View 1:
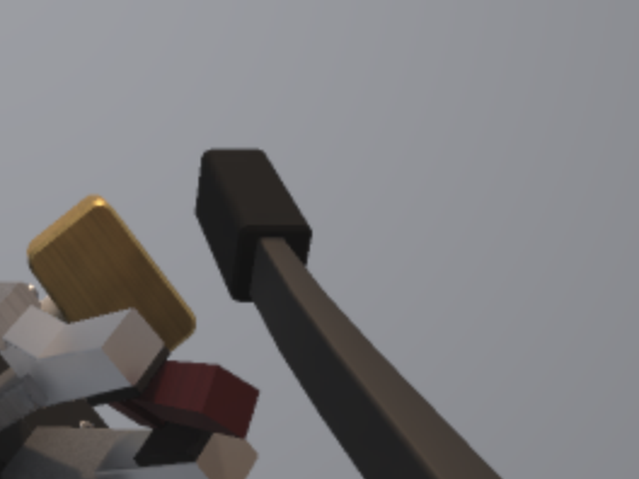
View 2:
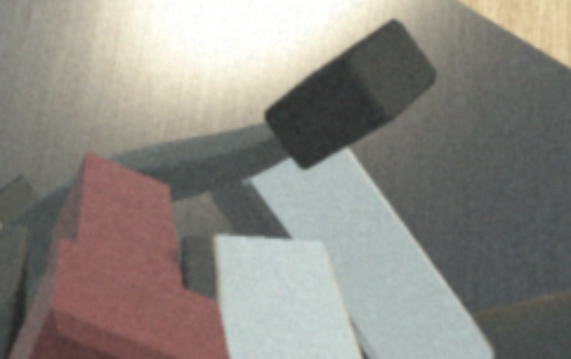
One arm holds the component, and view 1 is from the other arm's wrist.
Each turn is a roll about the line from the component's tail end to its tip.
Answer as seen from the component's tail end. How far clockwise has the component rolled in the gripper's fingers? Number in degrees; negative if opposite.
+19.4
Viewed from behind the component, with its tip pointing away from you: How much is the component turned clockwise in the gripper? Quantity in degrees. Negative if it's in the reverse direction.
+19.4
